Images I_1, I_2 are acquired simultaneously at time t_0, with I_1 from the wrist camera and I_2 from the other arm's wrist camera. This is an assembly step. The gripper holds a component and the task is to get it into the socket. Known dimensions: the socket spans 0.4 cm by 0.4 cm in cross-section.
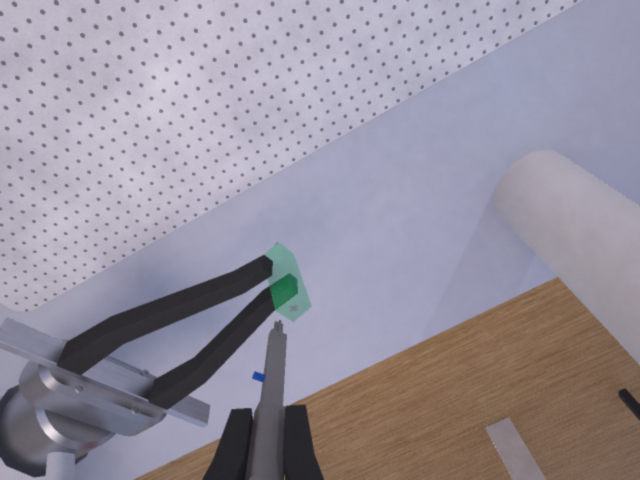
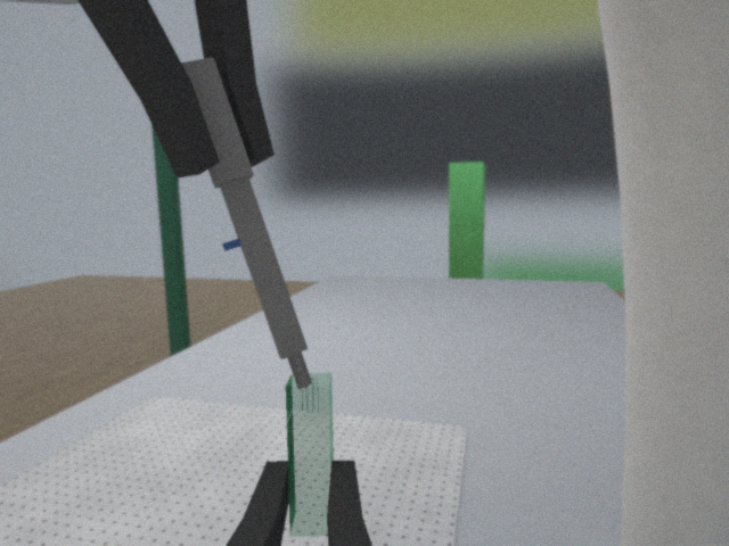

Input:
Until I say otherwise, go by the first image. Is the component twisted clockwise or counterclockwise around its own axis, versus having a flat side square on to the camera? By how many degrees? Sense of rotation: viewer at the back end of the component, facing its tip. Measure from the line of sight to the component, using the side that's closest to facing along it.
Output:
Can't tell exactly from this view: somewhere between 45 degrees clockwise and 8 degrees clockwise. I'd look again from closer, or from another side.
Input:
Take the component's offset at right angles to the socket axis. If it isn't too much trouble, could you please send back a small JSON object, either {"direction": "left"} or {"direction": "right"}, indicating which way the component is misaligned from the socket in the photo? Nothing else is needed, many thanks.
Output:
{"direction": "left"}
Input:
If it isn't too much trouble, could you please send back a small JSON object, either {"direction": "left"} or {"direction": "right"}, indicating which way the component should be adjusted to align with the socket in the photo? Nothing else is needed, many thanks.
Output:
{"direction": "right"}
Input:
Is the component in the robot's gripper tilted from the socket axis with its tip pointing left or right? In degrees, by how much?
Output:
9 degrees right
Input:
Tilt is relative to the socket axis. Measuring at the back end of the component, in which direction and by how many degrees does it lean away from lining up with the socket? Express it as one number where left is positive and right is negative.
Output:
+9°
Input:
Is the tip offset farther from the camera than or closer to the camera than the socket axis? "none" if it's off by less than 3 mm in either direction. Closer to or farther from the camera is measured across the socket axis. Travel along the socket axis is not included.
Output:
Farther
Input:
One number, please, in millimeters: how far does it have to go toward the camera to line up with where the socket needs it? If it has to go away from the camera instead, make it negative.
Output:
+4.7 mm
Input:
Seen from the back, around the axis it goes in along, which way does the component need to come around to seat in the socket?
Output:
Clockwise
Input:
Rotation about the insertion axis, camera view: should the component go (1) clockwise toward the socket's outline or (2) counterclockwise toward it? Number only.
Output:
1
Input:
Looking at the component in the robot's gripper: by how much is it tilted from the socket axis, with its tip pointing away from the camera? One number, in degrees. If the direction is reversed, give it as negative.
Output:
15
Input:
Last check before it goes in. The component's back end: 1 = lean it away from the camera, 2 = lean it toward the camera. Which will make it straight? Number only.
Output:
1
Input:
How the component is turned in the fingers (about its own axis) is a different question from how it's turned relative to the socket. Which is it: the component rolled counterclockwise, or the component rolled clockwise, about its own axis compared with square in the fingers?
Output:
Clockwise
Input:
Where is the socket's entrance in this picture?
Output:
[293, 308]
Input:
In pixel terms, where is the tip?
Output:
[278, 323]
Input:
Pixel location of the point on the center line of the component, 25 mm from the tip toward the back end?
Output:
[275, 360]
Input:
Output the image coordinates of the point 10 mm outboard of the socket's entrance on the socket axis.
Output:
[298, 325]
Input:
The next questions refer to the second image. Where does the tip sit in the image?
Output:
[305, 386]
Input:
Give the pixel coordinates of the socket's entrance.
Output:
[309, 379]
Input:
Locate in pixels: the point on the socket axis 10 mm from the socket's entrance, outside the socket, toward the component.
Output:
[308, 340]
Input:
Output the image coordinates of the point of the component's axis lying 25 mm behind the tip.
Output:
[270, 286]
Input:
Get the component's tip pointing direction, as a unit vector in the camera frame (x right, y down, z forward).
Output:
[0.31, 0.95, 0.08]
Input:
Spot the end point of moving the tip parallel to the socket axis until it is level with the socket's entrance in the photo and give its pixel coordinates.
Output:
[305, 390]
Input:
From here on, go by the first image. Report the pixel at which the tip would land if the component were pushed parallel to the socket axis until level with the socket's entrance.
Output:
[278, 321]
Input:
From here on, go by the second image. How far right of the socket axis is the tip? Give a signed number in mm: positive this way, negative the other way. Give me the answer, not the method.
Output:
-1.1
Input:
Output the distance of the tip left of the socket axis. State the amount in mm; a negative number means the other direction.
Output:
1.1
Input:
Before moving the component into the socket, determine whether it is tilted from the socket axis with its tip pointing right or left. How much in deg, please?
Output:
17 degrees right
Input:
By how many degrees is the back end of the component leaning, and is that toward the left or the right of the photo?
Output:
17°, toward the left.
